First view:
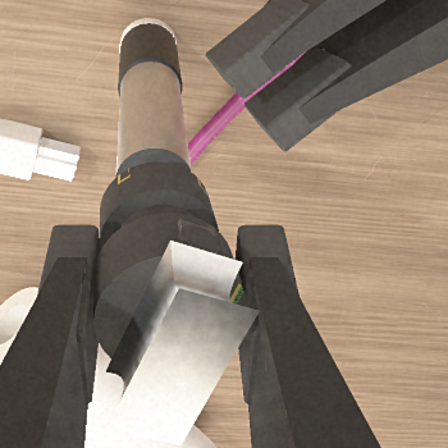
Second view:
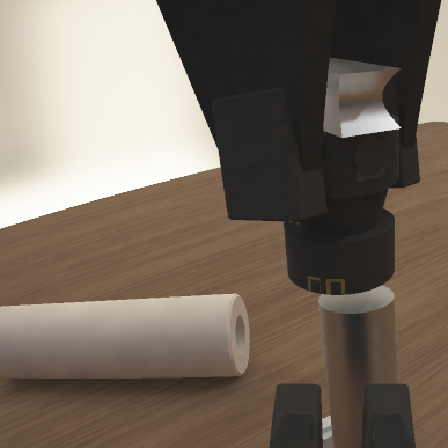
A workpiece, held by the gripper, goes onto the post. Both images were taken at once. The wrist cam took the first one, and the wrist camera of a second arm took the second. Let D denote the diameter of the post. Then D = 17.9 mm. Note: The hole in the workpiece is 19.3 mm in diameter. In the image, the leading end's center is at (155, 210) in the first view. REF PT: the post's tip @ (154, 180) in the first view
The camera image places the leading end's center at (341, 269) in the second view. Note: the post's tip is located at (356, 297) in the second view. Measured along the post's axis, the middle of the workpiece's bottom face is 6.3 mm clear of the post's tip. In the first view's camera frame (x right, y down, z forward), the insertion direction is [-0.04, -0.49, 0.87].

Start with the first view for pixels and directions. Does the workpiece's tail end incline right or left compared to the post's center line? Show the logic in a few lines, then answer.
Leading end at (155, 210)
30 mm back along its center line: (168, 298)
If it were straight, that would be at (159, 310)
The difference has a component of 9.8 px right
At about 5.48 px/mm, that's 9.8 / 5.48 = 1.8 mm
Its tail end leans asin(1.8 / 30) = 3° that way, so its leading end points left
Answer: right
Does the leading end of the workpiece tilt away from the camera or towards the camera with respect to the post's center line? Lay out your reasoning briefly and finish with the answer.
Leading end at (155, 210)
30 mm back along its center line: (168, 298)
If it were straight, that would be at (159, 310)
The difference has a component of 11.4 px towards the camera
At about 3.97 px/mm, that's 11.4 / 3.97 = 2.9 mm
Its tail end leans asin(2.9 / 30) = 6° that way, so its leading end points away from the camera
Answer: away
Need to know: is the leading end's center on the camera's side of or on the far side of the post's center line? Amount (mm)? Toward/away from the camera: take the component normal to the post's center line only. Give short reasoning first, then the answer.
The first view: leading end at (155, 210), post at (154, 180)
The second view: leading end at (341, 269), post at (356, 297)
Let g be the gap along the axis, d the offset away from the first view's camera, and s the offset to the right in the first view
s ≈ 0.0 mm
In the first view it looks 6.6 mm out along the axis: 0.57 g + 0.82 d = 6.6
In the second view it looks 6.7 mm out along the axis: 0.92 g + 0.23 d - 0.32 s = 6.7
Solving: g = 6.4 mm, d = 3.6 mm
Answer: 3.6 mm to the far side
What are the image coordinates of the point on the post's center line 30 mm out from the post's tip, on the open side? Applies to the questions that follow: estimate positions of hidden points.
(157, 271)
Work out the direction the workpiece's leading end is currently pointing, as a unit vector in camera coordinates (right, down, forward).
[-0.10, -0.40, 0.91]
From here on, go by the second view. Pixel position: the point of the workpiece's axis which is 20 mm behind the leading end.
(337, 188)
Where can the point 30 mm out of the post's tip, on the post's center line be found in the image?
(346, 170)
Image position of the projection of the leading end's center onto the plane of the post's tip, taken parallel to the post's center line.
(343, 294)
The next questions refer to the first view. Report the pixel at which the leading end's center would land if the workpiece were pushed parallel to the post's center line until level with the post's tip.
(154, 193)
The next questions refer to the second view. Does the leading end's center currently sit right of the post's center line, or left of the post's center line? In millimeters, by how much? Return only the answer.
2.9 mm left
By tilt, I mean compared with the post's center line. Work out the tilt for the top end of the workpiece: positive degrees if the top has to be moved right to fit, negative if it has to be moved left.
-2°
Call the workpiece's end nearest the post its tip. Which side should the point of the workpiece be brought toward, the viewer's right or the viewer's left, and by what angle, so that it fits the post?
The viewer's right, 2°
